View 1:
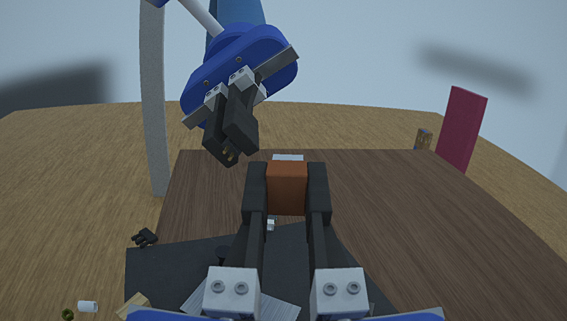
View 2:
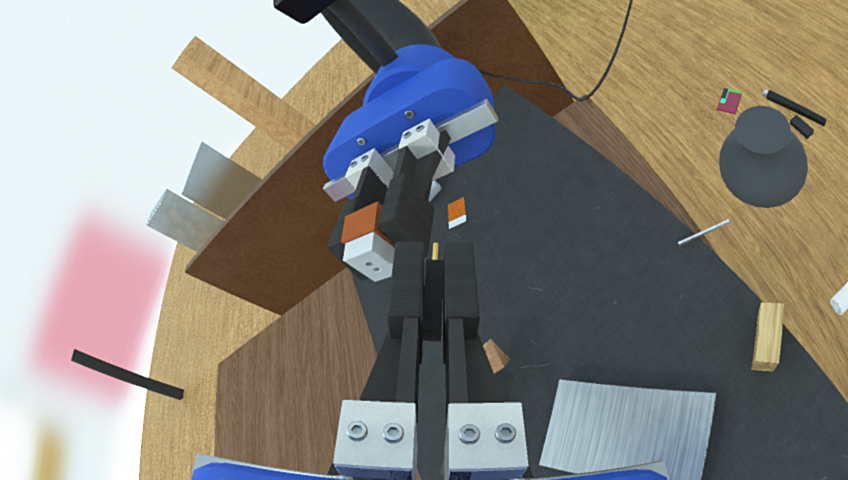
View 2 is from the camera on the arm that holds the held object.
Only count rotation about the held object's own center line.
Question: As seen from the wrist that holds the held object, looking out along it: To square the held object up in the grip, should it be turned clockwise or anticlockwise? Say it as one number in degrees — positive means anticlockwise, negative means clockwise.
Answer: 0
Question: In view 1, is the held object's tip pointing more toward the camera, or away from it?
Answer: toward
